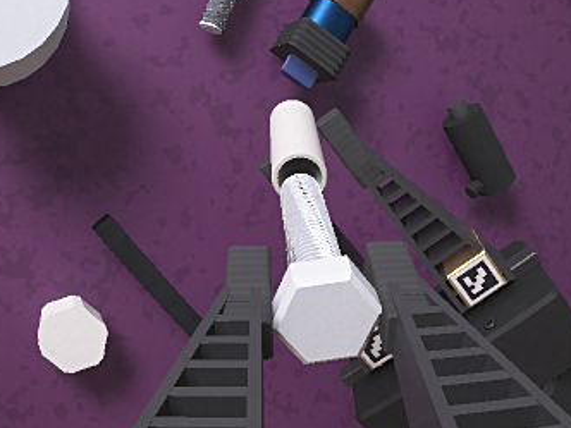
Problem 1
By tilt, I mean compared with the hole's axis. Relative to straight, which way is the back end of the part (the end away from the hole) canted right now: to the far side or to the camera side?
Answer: Camera side

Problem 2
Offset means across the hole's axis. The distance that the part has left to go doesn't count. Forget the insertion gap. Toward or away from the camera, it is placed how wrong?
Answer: Too far away from the camera

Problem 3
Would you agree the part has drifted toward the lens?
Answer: No

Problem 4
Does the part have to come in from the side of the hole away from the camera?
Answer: Yes

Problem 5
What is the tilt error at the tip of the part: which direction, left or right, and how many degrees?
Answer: Left, 2°
